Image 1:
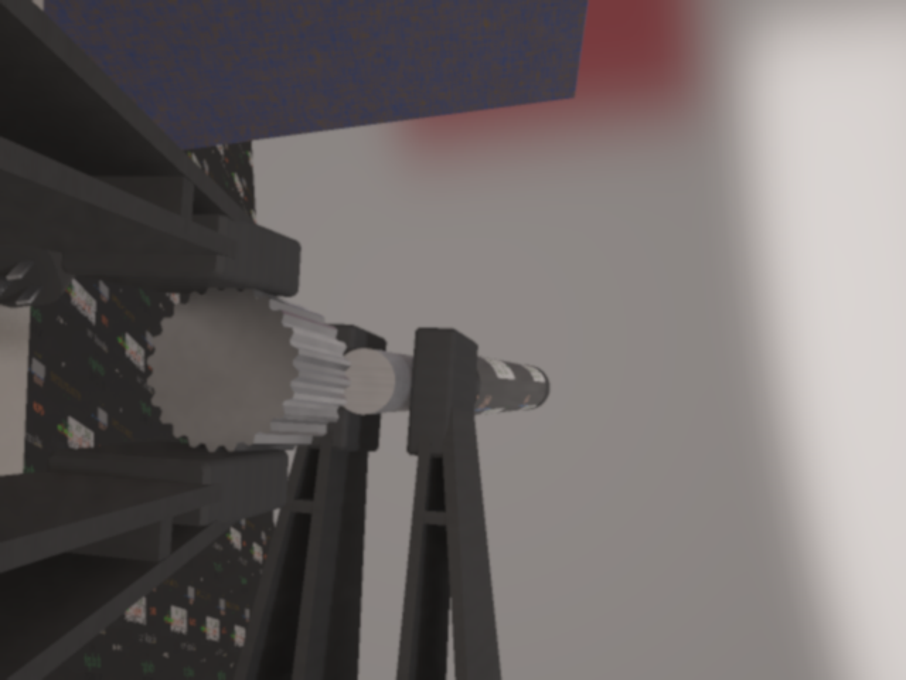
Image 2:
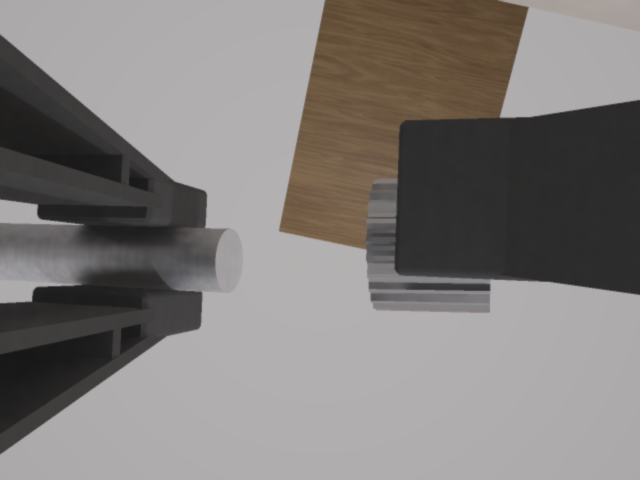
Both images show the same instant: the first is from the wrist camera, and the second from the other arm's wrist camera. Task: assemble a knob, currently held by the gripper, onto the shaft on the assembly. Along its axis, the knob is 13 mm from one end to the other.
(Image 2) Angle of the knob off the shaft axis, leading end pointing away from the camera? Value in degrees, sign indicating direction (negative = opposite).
-3

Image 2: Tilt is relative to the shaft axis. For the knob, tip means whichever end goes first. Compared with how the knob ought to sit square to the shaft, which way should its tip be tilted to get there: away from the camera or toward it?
Away from the camera
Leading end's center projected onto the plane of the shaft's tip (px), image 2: (231, 240)
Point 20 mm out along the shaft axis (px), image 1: (302, 379)
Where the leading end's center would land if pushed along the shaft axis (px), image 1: (343, 379)
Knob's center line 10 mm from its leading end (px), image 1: (237, 369)
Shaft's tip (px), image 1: (363, 381)
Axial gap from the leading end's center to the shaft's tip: 19 mm
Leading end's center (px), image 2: (377, 244)
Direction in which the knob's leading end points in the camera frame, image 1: [0.25, 0.11, 0.96]

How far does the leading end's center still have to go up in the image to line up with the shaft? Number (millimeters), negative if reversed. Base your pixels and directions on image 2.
-3

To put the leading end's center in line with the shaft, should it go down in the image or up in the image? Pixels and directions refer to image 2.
Down
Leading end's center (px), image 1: (282, 377)

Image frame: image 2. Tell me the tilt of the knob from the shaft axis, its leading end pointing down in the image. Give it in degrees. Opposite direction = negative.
2
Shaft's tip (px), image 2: (229, 260)
